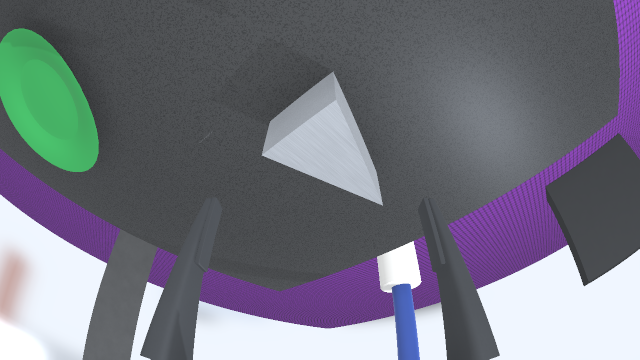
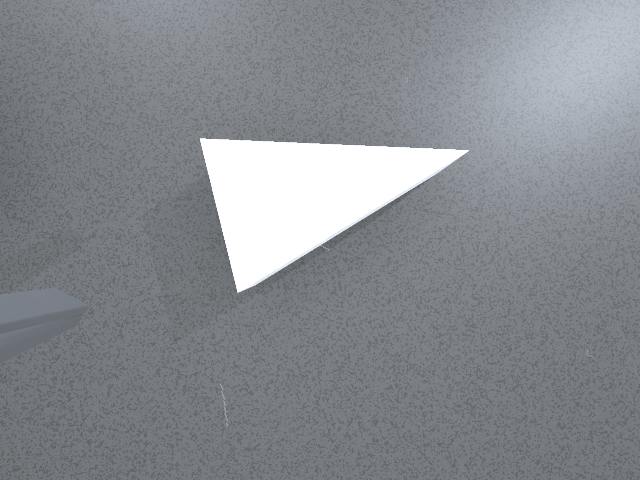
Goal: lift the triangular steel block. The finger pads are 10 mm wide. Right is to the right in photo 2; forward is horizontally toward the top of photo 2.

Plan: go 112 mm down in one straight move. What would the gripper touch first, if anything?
The table
